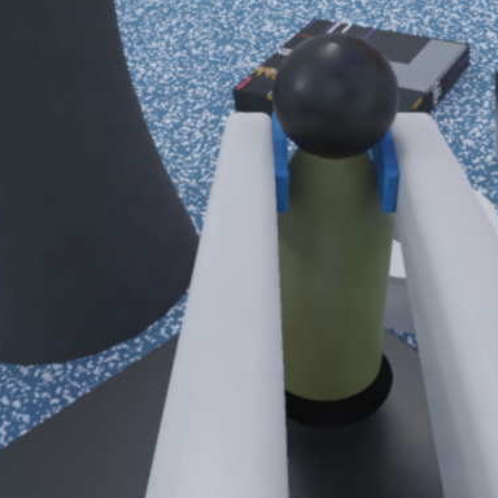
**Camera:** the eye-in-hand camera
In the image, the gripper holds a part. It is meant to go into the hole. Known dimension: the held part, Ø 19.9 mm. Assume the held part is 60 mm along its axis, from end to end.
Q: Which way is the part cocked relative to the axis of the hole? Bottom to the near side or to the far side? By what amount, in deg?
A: 0 degrees
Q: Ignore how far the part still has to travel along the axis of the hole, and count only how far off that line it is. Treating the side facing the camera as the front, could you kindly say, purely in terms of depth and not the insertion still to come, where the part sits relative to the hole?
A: In front of it
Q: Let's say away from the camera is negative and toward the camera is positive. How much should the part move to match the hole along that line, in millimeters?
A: -3.1 mm
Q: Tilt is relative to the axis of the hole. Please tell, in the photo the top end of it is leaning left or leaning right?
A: right
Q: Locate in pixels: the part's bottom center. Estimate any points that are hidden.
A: [321, 356]
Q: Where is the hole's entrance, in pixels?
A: [329, 377]
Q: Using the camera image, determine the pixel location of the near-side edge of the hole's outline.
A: [335, 427]
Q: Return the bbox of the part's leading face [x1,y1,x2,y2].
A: [265, 317, 377, 400]
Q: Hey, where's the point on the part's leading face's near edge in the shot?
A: [326, 400]
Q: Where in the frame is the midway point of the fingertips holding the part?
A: [328, 129]
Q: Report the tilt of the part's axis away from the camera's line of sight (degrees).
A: 44 degrees
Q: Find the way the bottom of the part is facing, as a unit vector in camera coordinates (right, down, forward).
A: [0.00, 0.85, 0.53]
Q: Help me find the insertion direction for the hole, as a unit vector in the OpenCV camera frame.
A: [0.13, 0.84, 0.53]
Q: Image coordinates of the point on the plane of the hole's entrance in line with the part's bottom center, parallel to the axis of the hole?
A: [325, 391]
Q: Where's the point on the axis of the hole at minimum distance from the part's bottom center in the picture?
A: [325, 343]
